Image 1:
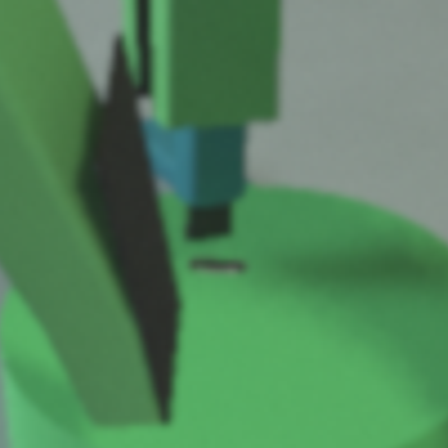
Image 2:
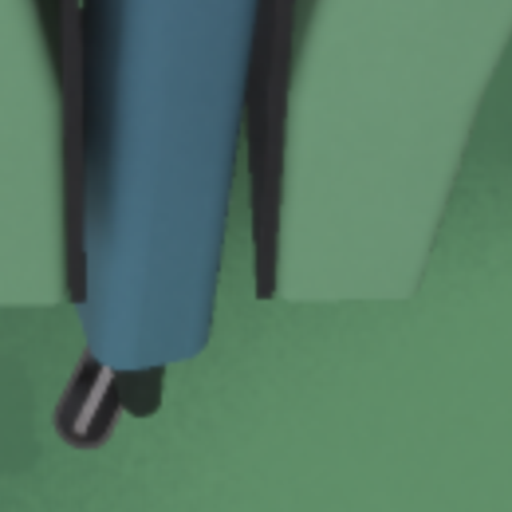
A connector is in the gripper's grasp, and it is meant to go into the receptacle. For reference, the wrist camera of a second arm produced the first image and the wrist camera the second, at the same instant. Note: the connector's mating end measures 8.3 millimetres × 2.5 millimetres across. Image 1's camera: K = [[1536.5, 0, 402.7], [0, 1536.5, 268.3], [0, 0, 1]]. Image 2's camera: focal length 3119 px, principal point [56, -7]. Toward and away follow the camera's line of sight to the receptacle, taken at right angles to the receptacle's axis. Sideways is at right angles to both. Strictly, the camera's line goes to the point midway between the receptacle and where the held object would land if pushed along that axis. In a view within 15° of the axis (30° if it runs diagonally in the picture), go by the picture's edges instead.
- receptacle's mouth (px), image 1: [217, 265]
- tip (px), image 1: [208, 237]
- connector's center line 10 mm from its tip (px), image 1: [210, 178]
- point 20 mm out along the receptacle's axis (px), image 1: [215, 158]
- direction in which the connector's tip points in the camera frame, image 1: [-0.08, 0.92, 0.39]
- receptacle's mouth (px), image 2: [100, 386]
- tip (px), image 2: [128, 364]
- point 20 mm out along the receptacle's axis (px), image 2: [177, 231]
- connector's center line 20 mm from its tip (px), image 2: [149, 172]
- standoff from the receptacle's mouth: 6 mm
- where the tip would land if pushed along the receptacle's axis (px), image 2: [106, 407]
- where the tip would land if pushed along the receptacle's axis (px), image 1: [209, 268]
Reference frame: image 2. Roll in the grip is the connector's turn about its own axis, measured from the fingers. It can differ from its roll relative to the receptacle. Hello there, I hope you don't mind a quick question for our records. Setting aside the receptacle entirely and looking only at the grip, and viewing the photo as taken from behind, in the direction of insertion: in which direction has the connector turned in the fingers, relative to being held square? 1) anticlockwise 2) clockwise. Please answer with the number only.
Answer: 1
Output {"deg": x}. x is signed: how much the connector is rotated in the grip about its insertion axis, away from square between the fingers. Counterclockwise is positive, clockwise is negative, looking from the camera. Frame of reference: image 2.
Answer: {"deg": 14}
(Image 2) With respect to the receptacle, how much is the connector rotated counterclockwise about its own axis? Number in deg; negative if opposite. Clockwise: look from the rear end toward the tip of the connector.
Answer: +38
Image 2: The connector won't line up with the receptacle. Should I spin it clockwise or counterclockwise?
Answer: Spin it 38° clockwise.
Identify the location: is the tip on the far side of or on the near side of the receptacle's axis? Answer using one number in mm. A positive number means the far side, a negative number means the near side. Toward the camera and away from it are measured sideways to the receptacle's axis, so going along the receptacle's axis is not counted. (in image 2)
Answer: -1
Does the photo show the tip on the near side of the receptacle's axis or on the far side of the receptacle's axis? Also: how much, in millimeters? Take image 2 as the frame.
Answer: 1 mm to the near side
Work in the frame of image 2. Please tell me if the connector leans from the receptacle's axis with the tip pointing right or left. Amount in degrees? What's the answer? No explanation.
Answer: 11° right
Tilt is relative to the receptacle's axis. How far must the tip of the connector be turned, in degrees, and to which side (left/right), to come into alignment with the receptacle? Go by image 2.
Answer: 11 degrees, left
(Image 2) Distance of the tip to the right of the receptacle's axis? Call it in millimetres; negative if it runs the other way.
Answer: +1
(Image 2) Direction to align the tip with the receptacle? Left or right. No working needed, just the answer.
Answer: left
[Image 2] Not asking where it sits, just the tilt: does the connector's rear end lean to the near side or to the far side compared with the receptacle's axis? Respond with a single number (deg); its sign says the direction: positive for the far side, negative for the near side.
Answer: +1
